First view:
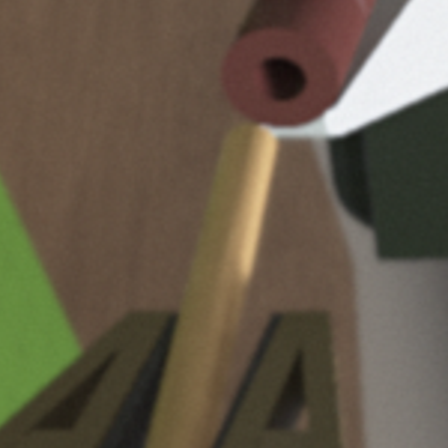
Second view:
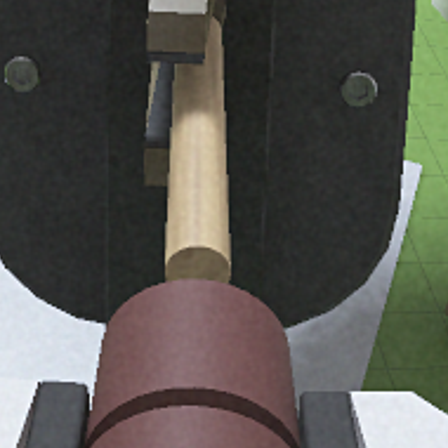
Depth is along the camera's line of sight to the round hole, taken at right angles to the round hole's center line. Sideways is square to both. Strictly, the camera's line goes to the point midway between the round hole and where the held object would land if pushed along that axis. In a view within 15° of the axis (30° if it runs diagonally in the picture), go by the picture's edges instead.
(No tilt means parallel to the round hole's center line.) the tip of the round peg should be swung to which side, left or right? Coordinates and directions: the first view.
right
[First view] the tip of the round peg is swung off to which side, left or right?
left
